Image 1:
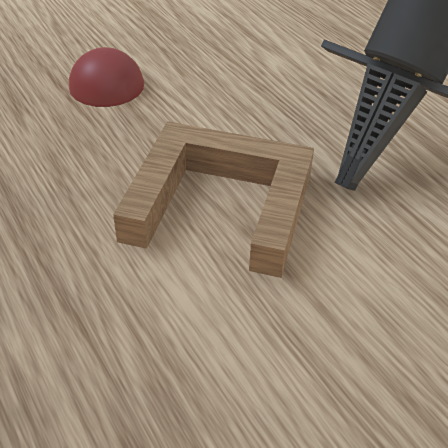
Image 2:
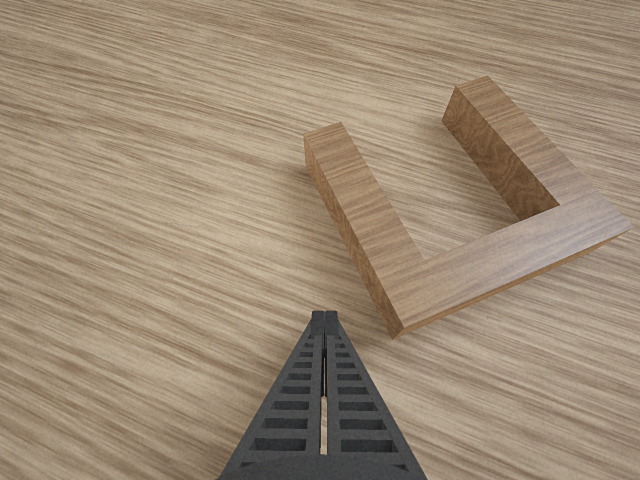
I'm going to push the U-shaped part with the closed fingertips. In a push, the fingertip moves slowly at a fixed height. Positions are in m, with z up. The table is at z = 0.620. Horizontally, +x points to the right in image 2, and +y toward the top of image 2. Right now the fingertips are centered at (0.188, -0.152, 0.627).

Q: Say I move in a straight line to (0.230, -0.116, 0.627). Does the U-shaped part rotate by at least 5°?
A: No
